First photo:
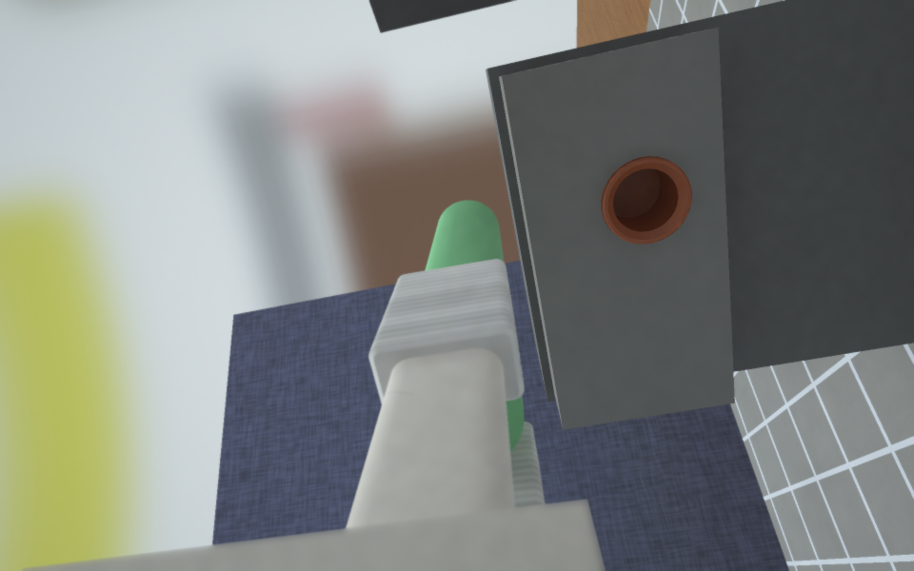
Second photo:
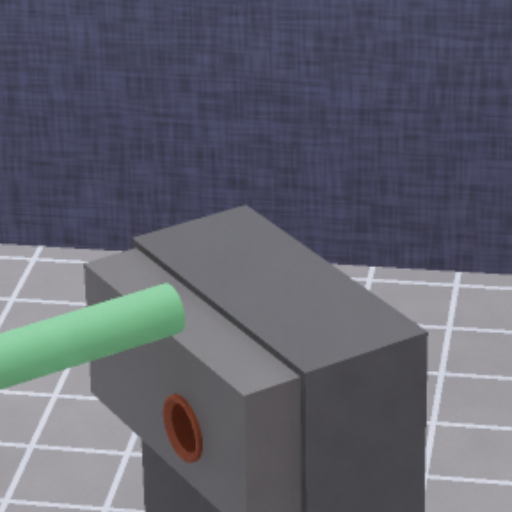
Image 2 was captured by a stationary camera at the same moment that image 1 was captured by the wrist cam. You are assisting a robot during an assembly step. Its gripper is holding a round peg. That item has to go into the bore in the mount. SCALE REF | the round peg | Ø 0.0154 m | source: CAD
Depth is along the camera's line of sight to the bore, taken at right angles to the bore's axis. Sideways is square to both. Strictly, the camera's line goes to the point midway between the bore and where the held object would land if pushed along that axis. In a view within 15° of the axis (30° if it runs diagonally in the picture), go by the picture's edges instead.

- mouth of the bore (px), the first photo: (647, 202)
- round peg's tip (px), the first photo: (468, 230)
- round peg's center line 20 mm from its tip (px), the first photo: (466, 255)
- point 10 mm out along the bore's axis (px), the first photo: (660, 211)
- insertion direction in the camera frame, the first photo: [0.04, -0.36, 0.93]
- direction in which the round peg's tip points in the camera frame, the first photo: [0.04, -0.36, 0.93]
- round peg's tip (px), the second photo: (172, 308)
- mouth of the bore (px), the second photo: (179, 429)
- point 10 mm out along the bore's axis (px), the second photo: (151, 439)
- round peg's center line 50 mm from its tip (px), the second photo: (20, 355)
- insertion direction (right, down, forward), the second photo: [0.86, -0.24, 0.45]
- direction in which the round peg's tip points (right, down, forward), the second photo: [0.86, -0.24, 0.45]
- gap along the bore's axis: 2.3 mm
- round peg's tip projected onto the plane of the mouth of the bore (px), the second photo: (178, 306)
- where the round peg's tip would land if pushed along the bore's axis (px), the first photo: (468, 228)

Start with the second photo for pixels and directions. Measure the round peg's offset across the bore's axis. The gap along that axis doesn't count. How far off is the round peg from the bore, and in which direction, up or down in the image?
35.4 mm up

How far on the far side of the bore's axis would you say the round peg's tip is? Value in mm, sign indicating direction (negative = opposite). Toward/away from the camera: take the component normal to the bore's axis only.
-26.6

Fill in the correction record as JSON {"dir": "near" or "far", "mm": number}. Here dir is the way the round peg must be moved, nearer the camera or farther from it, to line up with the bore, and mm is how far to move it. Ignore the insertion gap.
{"dir": "far", "mm": 26.6}
